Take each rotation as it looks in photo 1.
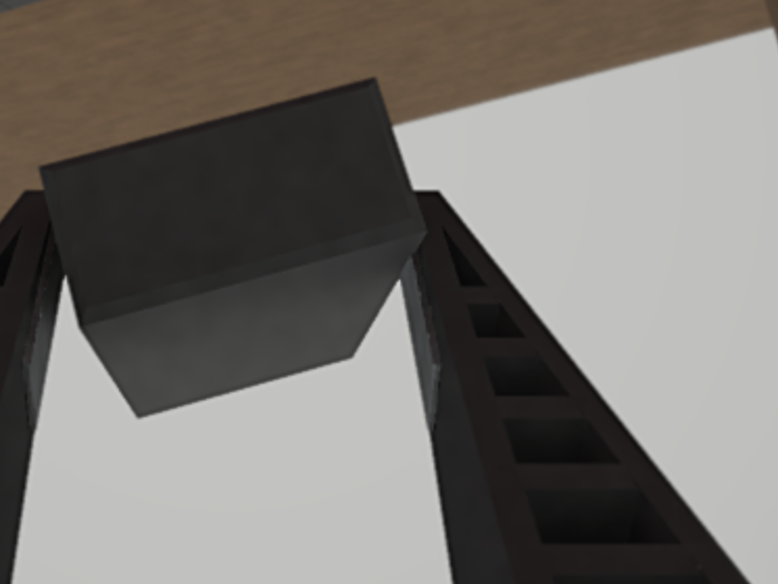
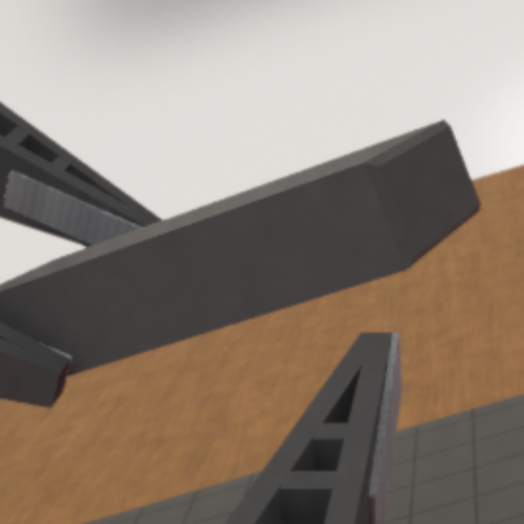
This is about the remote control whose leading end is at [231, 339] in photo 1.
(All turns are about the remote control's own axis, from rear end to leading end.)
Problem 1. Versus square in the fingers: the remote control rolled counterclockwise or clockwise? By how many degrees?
15.7 deg counterclockwise
